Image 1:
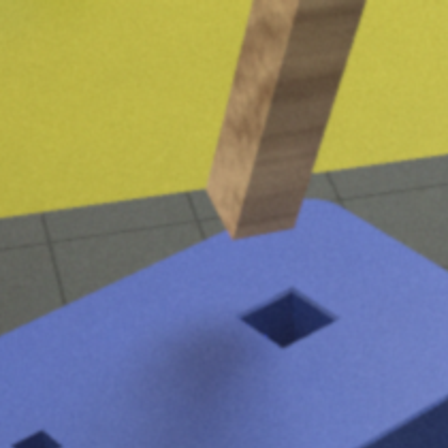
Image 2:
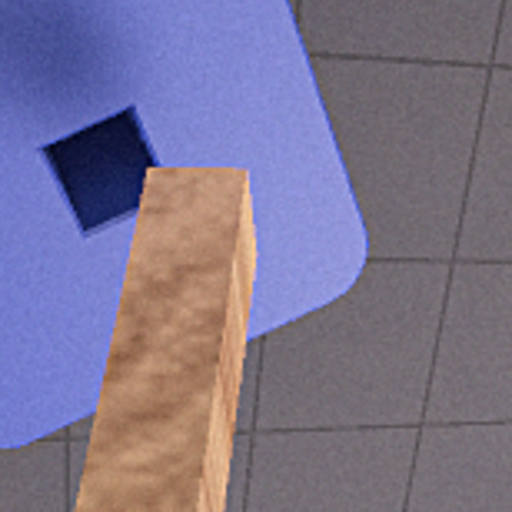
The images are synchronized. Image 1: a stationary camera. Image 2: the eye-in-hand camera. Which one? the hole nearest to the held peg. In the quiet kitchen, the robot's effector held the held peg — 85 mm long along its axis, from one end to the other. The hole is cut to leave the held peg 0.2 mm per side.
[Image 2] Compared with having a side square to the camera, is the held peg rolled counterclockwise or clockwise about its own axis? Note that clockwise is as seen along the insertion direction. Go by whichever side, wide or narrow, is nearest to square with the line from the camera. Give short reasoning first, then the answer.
Across its tip, its midline runs from (156, 209) to (252, 210)
Square to the camera, that would run from (155, 197) to (252, 222)
So it's rolled about 16° counterclockwise
Final answer: counterclockwise
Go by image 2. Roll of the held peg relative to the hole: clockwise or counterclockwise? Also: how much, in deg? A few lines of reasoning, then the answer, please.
Across its tip, its midline runs from (156, 209) to (252, 210)
Matched to the hole, that would run from (159, 220) to (249, 199)
So it's rolled about 15° clockwise
Final answer: clockwise, 15°
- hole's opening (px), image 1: (287, 317)
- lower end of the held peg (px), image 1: (249, 210)
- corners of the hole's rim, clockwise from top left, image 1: (239, 315), (292, 289), (336, 318), (283, 346)
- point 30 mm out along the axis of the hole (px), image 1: (275, 114)
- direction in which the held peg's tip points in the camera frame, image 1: [-0.30, 0.52, 0.80]
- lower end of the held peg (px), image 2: (204, 210)
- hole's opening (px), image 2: (107, 173)
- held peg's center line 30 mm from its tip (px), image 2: (165, 435)
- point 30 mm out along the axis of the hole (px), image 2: (184, 334)
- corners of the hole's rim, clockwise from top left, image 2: (42, 150), (131, 110), (169, 195), (85, 233)
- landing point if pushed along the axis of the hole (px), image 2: (168, 144)
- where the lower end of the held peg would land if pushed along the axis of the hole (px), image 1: (256, 296)
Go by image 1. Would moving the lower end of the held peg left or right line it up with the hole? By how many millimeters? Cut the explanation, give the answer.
right, 3.9 mm
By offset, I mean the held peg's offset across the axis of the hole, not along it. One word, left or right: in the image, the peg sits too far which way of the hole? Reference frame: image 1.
left
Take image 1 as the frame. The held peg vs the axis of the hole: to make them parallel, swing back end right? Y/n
no
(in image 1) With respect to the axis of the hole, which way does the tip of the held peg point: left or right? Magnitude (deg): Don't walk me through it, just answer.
left, 13°
